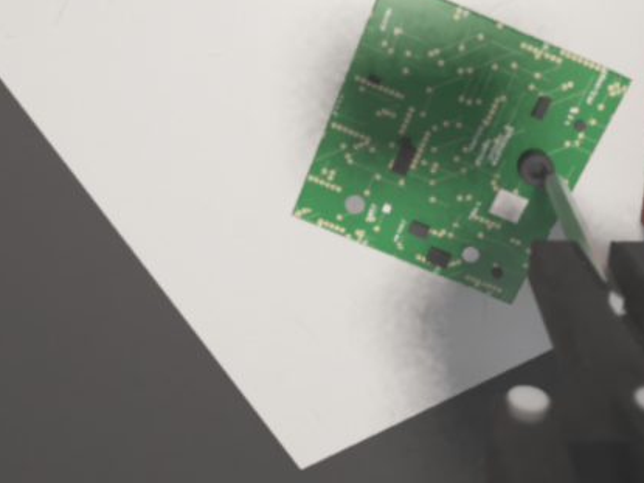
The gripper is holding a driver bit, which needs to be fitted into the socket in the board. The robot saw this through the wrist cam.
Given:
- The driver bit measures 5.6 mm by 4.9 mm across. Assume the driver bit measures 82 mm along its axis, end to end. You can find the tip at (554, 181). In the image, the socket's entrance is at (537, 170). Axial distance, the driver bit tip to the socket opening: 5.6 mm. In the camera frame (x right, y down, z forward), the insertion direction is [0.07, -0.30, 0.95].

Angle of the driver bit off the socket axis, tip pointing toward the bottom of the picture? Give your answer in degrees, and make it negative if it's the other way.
1.5
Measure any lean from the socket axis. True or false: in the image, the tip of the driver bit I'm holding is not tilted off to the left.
True
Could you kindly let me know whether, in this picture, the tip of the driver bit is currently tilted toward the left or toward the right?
The tip is tilted toward the right.
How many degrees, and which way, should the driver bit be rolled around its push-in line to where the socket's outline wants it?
21.7° clockwise.
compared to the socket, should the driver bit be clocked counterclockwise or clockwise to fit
clockwise
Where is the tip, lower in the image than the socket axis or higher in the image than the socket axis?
lower
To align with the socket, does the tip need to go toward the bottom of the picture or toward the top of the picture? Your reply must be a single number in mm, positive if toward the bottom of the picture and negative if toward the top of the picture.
-1.4
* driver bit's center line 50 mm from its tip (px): (581, 241)
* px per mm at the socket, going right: 3.3
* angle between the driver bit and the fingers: 8.0 deg
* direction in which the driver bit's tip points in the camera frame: [0.14, -0.28, 0.95]
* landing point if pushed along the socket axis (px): (550, 175)
